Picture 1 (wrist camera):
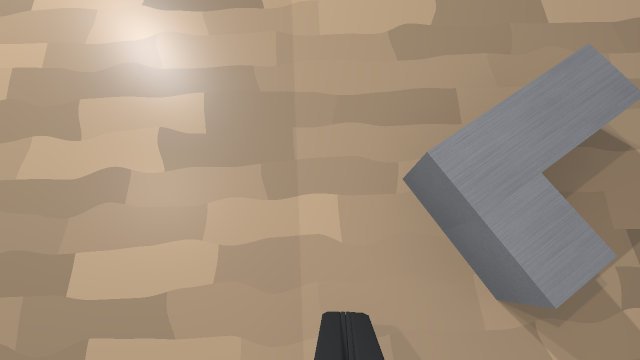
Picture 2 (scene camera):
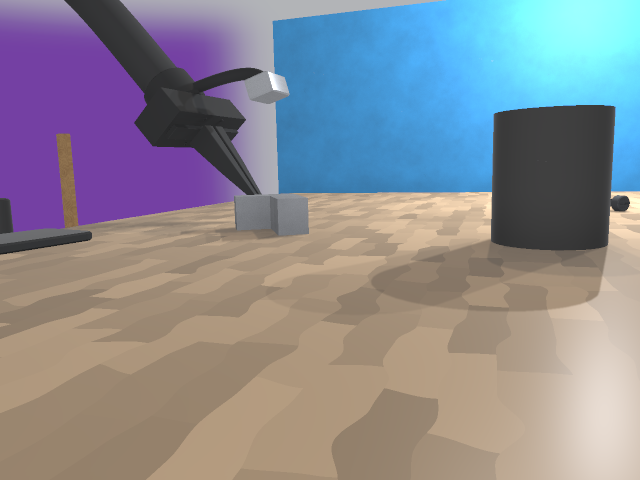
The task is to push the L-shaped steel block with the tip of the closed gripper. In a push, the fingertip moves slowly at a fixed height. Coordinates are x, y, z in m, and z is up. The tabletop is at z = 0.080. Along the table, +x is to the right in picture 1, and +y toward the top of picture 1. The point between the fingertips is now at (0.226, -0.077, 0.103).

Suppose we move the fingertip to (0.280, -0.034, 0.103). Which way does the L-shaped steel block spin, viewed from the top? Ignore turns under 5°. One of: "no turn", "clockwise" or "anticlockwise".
no turn
